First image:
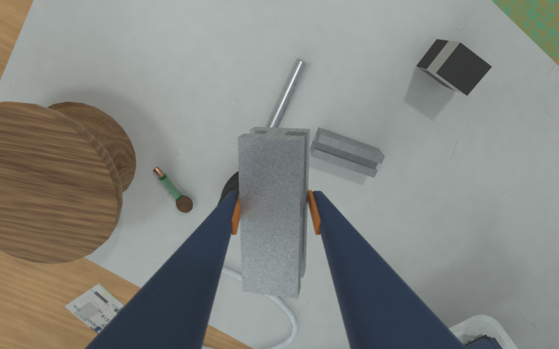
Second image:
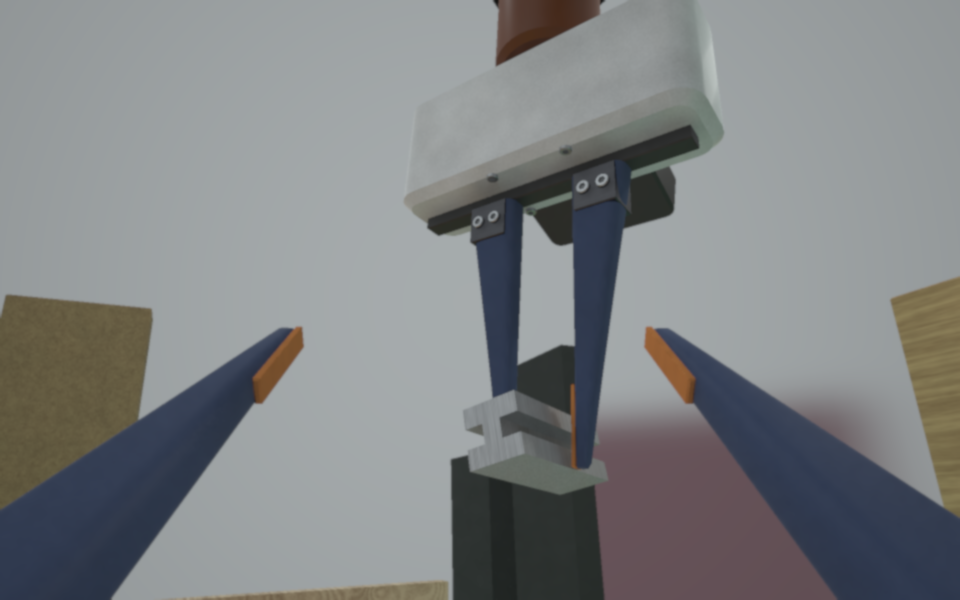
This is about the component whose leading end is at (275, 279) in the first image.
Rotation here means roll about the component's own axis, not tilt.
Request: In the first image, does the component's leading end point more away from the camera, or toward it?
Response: away
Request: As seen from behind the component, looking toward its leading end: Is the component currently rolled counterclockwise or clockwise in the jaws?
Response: clockwise
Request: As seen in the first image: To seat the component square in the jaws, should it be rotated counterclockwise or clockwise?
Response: counterclockwise
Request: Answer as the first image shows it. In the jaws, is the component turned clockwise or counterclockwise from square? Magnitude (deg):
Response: clockwise, 12°
